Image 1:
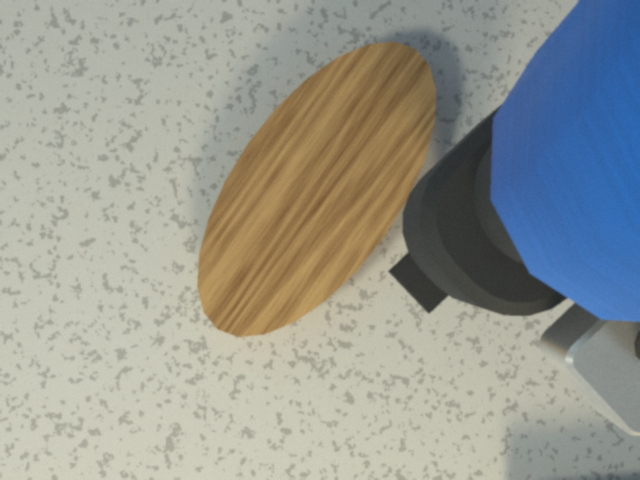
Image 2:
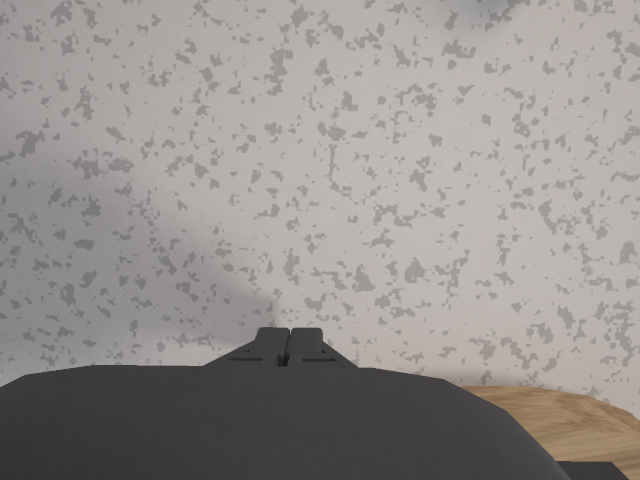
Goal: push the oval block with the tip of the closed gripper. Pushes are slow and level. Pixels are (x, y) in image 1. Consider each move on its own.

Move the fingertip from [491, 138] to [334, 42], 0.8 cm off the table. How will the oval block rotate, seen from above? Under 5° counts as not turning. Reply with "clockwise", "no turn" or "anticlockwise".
anticlockwise

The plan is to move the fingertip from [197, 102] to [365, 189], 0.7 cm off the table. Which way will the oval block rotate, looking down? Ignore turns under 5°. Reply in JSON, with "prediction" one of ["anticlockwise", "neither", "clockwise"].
{"prediction": "clockwise"}

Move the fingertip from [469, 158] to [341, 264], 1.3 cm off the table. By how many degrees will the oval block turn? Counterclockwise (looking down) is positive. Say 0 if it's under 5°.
-10

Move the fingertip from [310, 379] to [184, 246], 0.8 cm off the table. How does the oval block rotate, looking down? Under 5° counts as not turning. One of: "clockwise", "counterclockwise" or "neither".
clockwise

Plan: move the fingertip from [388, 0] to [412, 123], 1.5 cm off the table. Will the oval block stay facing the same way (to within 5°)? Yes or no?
No

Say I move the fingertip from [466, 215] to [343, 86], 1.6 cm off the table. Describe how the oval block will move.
It slides, and turns counterclockwise by about 40° (seen from above).

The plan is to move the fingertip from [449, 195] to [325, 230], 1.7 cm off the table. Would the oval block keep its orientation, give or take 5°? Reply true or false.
false
